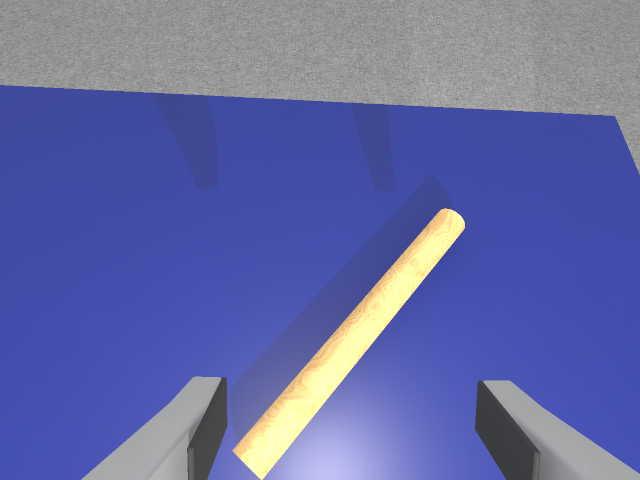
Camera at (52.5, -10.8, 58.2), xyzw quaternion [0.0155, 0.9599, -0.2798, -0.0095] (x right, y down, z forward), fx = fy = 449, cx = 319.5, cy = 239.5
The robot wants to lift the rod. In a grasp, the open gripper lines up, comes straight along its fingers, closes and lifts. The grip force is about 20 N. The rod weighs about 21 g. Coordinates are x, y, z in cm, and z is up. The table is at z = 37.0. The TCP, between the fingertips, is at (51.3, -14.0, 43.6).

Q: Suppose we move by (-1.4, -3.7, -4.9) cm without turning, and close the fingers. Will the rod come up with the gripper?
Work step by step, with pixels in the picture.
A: Open fingertips: (283, 340) and (456, 342)
Their height above the table: 1.7 cm
Way in: clear.
The fingers overlap it by 0.6 cm from their tips.
They meet a corner or a slope.
That's too steep for friction to hold.
Answer: No
